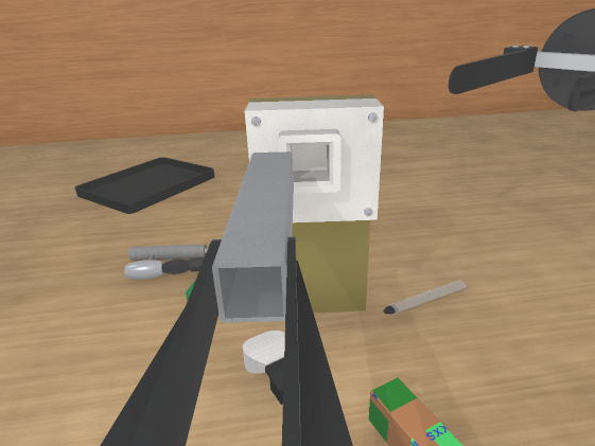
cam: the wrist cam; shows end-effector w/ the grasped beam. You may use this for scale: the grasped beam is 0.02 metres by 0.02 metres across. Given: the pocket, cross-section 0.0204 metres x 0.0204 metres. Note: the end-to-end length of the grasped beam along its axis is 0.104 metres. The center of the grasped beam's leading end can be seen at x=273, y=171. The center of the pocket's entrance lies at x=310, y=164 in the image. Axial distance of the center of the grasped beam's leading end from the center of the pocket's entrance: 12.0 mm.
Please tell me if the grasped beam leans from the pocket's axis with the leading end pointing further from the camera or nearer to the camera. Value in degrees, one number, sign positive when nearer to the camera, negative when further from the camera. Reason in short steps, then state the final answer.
Leading end at x=273, y=171
50 mm back along its center line: x=266, y=212
If it were straight, that would be at x=267, y=214
The difference has a component of 2.2 px nearer to the camera
At about 2.29 px/mm, that's 2.2 / 2.29 = 1.0 mm
Its tail end leans asin(1.0 / 50) = 1° that way, so its leading end points further from the camera
Answer: -1

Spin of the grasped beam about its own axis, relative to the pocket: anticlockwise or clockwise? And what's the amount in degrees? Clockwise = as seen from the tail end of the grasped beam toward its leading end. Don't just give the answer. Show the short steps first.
Across its leading end, its midline runs from x=253, y=172 to x=293, y=171
Matched to the pocket, that would run from x=253, y=172 to x=293, y=171
So it's rolled about 0°
Answer: 0°

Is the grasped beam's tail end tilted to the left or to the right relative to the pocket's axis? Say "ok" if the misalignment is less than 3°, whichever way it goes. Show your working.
Leading end at x=273, y=171
50 mm back along its center line: x=266, y=212
If it were straight, that would be at x=267, y=214
The difference has a component of 1.4 px to the left
At about 2.54 px/mm, that's 1.4 / 2.54 = 0.6 mm
Its tail end leans asin(0.6 / 50) = 1° that way, so its leading end points to the right
Answer: ok

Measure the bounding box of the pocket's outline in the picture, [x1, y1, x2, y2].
[290, 145, 329, 183]

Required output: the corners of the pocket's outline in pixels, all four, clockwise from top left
x=290, y=146, x=329, y=145, x=329, y=182, x=291, y=183

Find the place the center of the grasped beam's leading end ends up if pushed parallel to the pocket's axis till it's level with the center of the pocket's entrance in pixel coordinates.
x=274, y=163
